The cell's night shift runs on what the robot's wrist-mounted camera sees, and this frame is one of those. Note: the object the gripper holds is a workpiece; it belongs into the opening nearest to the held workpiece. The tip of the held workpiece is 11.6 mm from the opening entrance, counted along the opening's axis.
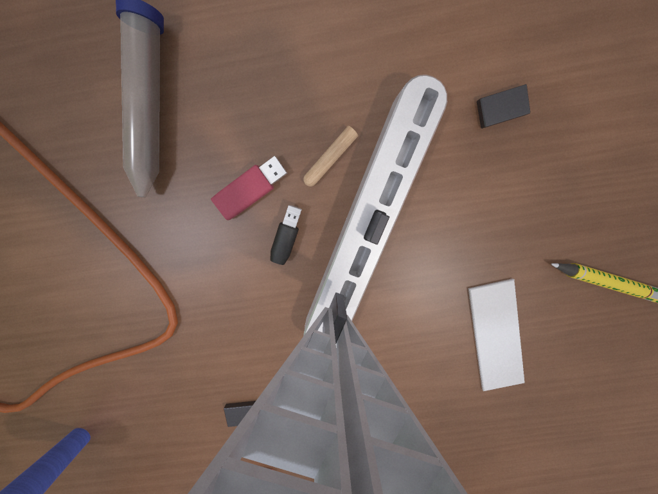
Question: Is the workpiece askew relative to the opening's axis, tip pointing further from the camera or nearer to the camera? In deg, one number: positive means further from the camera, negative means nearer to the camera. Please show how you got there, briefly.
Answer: Tip at (334, 305)
20 mm back along its center line: (335, 324)
If it were straight, that would be at (335, 322)
The difference has a component of 1.5 px further from the camera
At about 1.92 px/mm, that's 1.5 / 1.92 = 0.8 mm
Its tail end leans asin(0.8 / 20) = 2° that way, so its tip points nearer to the camera
=> -2
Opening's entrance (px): (345, 295)
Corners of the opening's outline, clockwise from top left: (345, 279), (357, 283), (345, 311), (334, 306)
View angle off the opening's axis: 22 degrees
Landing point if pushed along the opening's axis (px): (333, 298)
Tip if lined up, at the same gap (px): (347, 303)
